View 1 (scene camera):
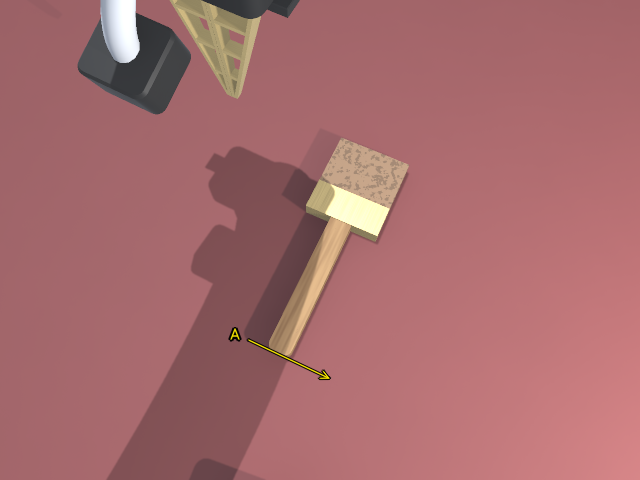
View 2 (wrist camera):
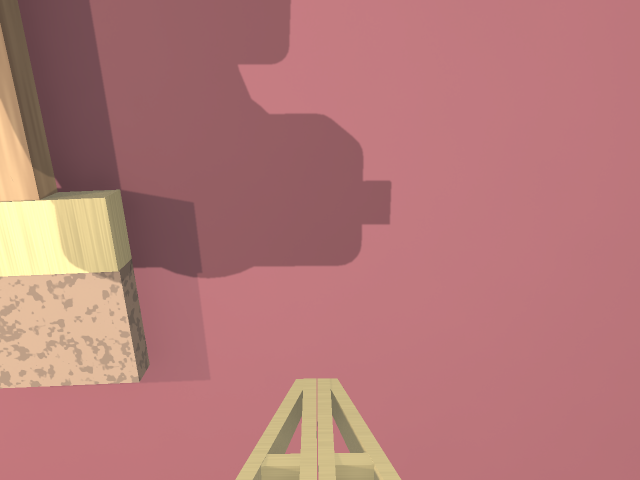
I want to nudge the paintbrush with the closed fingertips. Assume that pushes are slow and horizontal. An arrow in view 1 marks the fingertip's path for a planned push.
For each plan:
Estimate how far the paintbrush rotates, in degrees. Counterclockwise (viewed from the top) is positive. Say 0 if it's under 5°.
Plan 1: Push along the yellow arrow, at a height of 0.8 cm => 12
